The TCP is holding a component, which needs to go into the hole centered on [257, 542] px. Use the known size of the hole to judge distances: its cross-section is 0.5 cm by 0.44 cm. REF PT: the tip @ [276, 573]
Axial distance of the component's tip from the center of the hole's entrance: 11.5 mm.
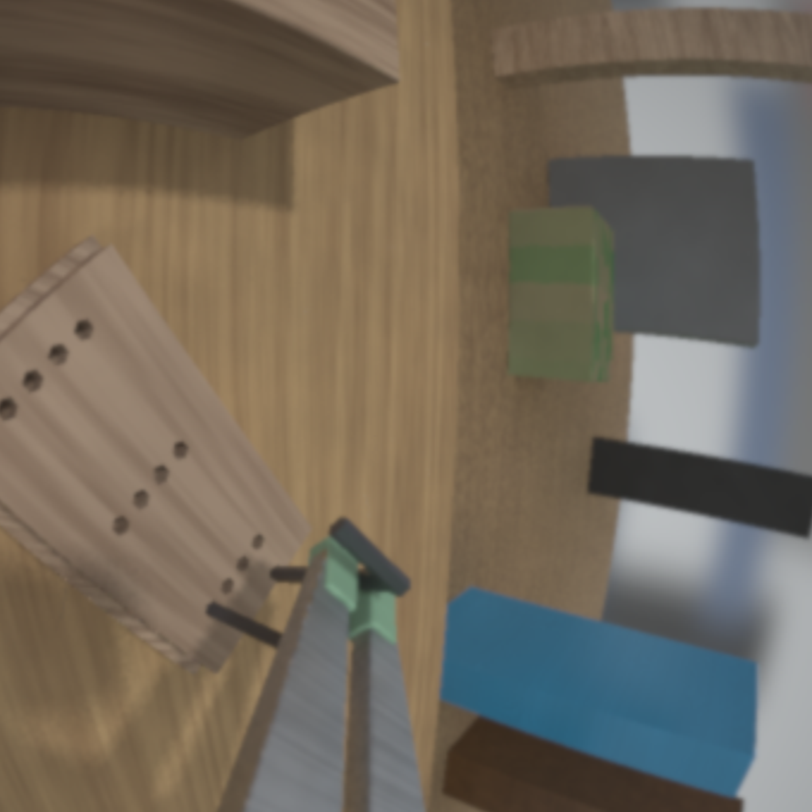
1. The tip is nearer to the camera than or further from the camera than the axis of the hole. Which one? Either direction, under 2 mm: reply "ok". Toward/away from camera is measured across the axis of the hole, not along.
ok
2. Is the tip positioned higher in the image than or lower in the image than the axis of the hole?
lower
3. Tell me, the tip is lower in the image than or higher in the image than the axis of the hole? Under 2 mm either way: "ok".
lower
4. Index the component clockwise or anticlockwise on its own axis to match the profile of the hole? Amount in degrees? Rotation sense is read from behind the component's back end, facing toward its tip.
Unclear from this view: probably between 32.0 degrees clockwise and 18.0 degrees anticlockwise. A closer look or another angle would help.
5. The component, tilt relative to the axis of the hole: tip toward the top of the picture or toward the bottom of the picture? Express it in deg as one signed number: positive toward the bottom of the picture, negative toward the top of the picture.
7.8
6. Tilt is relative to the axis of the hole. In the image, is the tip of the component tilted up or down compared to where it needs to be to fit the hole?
down
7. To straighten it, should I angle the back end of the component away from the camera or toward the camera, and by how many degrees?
Away from the camera, 20.2 degrees
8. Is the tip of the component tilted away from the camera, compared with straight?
Yes
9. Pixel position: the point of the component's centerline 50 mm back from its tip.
[394, 581]
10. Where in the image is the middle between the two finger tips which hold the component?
[353, 569]
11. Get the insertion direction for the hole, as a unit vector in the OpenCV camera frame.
[-0.79, -0.20, 0.58]
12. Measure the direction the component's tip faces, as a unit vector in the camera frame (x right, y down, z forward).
[-0.60, 0.03, 0.80]
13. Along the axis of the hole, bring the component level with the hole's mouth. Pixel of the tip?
[248, 563]
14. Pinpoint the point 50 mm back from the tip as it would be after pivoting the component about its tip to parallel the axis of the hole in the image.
[433, 628]
